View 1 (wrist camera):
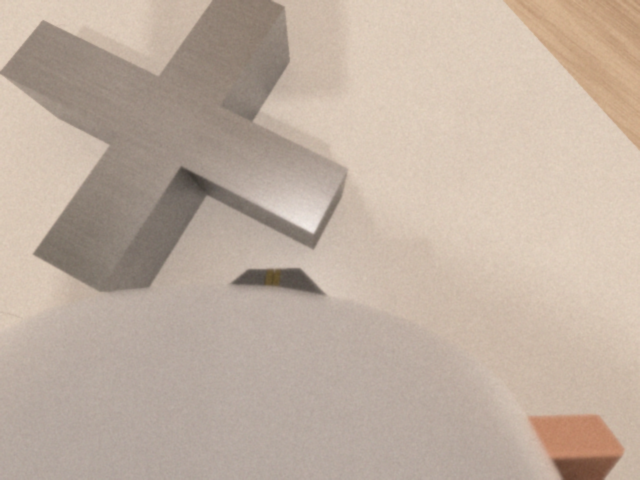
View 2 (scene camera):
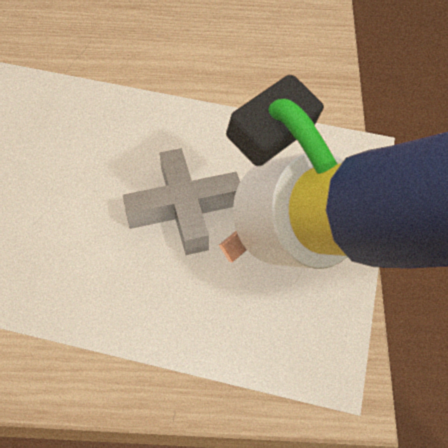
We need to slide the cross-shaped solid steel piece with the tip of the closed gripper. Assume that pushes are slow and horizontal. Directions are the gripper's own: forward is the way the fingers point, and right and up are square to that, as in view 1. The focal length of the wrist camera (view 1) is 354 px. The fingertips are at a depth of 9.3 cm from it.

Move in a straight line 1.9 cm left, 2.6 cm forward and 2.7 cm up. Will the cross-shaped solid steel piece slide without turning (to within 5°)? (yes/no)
no

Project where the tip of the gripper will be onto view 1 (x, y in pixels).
(209, 151)

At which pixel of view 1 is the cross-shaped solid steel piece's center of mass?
(184, 140)

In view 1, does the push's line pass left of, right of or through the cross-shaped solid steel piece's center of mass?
Right of it

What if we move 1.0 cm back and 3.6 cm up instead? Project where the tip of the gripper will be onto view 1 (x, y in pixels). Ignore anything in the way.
(257, 161)
